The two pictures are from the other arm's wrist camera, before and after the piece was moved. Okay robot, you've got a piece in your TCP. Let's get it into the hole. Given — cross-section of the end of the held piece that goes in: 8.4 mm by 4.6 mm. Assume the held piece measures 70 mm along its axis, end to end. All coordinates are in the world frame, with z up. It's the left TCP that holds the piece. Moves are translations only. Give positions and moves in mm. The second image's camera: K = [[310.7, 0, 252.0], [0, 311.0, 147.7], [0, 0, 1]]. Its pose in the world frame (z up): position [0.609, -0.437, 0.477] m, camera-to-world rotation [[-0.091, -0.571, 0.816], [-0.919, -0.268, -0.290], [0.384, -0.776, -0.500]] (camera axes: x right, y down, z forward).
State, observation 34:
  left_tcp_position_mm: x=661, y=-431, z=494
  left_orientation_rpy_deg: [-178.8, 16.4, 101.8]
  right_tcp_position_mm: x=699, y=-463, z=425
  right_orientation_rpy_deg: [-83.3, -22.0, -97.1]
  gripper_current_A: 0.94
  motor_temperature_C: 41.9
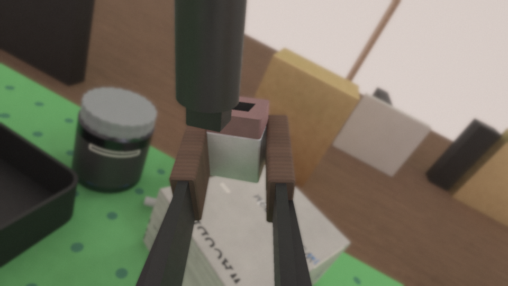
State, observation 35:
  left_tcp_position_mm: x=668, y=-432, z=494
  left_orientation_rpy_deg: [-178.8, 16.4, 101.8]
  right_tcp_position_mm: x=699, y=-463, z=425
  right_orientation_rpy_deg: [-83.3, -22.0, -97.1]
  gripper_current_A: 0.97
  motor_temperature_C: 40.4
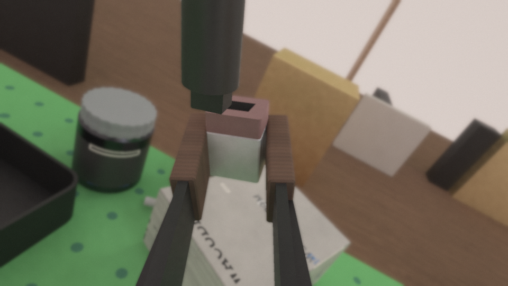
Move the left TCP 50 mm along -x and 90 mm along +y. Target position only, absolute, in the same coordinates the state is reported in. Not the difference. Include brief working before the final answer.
Now at x=668, y=-432, z=494
Move by x=-50, y=90, z=0
x: 668 - 50 = 618
y: -432 + 90 = -342
z: 494 + 0 = 494
=> x=618, y=-342, z=494
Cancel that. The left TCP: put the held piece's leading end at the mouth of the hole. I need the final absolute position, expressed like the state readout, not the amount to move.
x=692, y=-443, z=485
